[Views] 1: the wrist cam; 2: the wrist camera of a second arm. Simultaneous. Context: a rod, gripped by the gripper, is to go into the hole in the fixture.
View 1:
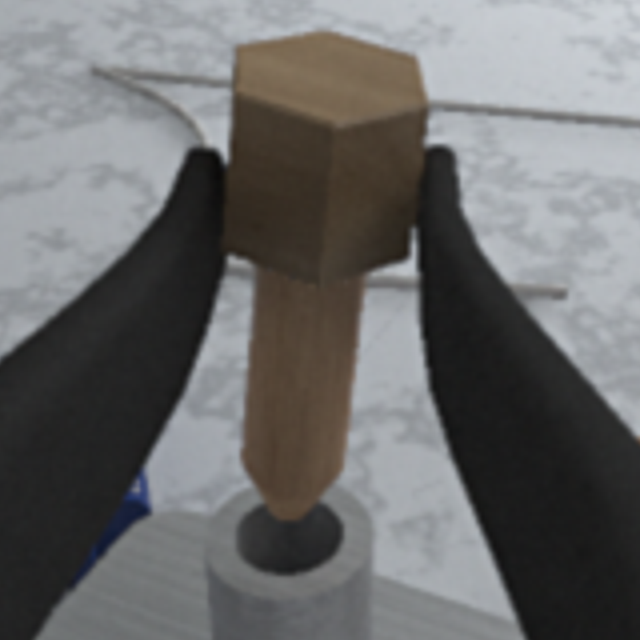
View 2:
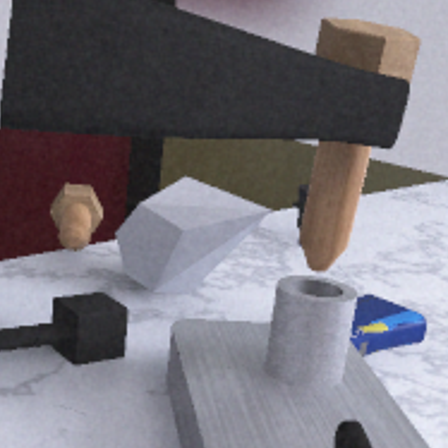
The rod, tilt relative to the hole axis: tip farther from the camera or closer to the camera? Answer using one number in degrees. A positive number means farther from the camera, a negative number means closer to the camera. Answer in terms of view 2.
6
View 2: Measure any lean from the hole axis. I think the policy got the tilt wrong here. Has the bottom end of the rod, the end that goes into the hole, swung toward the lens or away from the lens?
away
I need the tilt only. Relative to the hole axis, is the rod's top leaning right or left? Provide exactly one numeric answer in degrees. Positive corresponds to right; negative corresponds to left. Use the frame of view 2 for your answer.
3
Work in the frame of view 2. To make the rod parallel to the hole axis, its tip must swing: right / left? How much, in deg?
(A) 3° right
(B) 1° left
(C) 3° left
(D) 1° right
A
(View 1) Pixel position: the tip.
(288, 505)
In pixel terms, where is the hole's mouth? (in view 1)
(289, 534)
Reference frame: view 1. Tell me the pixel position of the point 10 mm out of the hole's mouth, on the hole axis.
(286, 474)
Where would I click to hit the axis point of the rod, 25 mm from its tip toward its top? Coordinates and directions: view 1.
(303, 350)
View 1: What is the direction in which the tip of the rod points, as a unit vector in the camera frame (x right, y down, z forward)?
[-0.11, 0.91, 0.41]
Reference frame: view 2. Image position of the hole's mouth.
(317, 288)
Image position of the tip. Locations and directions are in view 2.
(317, 268)
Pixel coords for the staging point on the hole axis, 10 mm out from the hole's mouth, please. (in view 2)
(322, 253)
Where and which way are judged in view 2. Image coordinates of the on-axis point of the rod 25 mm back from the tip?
(336, 180)
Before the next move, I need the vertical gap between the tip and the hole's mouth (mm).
6
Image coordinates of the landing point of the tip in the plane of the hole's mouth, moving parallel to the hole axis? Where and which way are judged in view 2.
(314, 288)
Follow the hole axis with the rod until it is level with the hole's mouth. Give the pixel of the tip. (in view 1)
(290, 541)
